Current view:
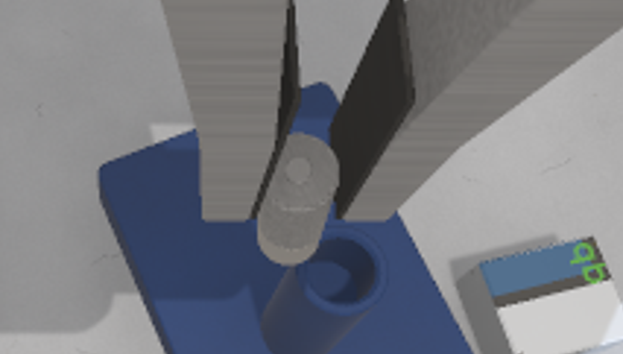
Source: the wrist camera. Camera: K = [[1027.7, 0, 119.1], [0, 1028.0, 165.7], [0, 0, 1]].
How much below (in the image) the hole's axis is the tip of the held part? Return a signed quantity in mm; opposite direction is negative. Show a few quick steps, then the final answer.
Tip at (288, 234), hole at (342, 268)
Gap along the axis ≈ 5.0 mm
Pushed straight in, it lands at (283, 243)
Its miss has a component of 25.6 px up in the image
Scale that way ≈ 5.57 px/mm
Offset = 25.6 / 5.57 = 4.6 mm
Answer: -4.6
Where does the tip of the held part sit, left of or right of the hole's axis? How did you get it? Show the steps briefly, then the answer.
Tip at (288, 234), hole at (342, 268)
Gap along the axis ≈ 5.0 mm
Pushed straight in, it lands at (283, 243)
Its miss has a component of 56.9 px left
Scale that way ≈ 5.76 px/mm
Offset = 56.9 / 5.76 = 9.9 mm
Answer: Left
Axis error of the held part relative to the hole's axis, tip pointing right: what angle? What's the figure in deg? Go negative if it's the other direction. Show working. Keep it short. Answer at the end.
Tip at (288, 234)
30 mm back along its center line: (294, 195)
If it were straight, that would be at (320, 171)
The difference has a component of 27.0 px left
At about 7.04 px/mm, that's 27.0 / 7.04 = 3.8 mm
Its rear end leans asin(3.8 / 30) = 7° that way, so its tip points right
Answer: +7
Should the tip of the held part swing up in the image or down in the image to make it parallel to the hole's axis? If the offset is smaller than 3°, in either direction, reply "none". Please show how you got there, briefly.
Tip at (288, 234)
30 mm back along its center line: (294, 195)
If it were straight, that would be at (320, 171)
The difference has a component of 23.2 px down in the image
At about 6.62 px/mm, that's 23.2 / 6.62 = 3.5 mm
Its rear end leans asin(3.5 / 30) = 7° that way, so its tip points up in the image
Answer: Down
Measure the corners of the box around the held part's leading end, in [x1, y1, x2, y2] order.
[258, 205, 318, 264]
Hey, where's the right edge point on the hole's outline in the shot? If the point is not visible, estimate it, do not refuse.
(376, 268)
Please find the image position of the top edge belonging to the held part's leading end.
(286, 205)
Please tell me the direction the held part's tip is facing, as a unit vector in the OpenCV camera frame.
[0.13, 0.25, 0.96]
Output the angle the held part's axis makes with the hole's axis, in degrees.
10
